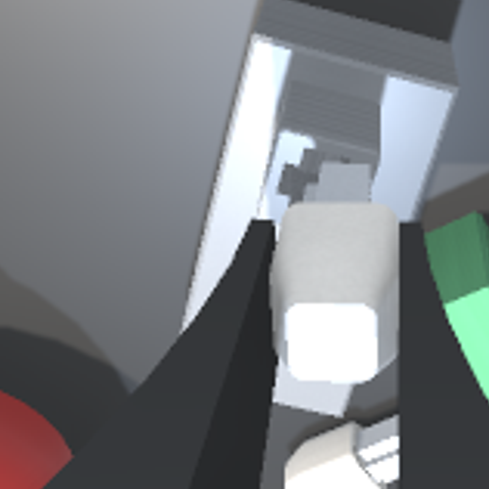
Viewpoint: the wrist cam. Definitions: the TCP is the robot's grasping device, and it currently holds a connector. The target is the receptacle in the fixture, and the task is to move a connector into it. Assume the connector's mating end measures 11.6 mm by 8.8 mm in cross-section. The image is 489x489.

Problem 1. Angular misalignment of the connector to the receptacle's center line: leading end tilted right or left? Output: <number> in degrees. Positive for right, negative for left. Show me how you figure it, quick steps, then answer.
Leading end at [346, 200]
30 mm back along its center line: [334, 321]
If it were straight, that would be at [339, 333]
The difference has a component of 6.3 px left
At about 8.99 px/mm, that's 6.3 / 8.99 = 0.7 mm
Its back end leans asin(0.7 / 30) = 1° that way, so its leading end points right
Answer: 1
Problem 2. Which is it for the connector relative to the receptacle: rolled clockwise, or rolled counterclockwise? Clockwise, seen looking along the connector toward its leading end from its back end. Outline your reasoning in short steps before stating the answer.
Across its leading end, its midline runs from [314, 200] to [378, 200]
Matched to the receptacle, that would run from [315, 192] to [377, 208]
So it's rolled about 16° counterclockwise
Answer: counterclockwise
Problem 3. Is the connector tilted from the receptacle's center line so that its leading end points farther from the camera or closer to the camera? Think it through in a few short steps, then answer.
If it were straight, the connector would be seen about 30° from end-on
It's seen about 27° from end-on
Its back end leans 30 - 27 = 3° closer to the camera, so its leading end points farther from the camera
Answer: farther
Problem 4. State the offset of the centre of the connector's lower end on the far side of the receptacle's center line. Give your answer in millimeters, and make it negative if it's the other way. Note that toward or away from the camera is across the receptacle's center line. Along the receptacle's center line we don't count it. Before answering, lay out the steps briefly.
Leading end at [346, 200], receptacle at [317, 187]
Gap along the axis ≈ 9.1 mm
Pushed straight in, it lands at [348, 169]
Its miss has a component of 20.4 px closer to the camera
Scale that way ≈ 5.96 px/mm
Offset = 20.4 / 5.96 = 3.4 mm
Answer: -3.4
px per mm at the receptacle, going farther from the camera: 5.9
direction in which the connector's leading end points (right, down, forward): [0.01, -0.31, 0.95]
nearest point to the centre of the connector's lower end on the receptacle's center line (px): [314, 219]
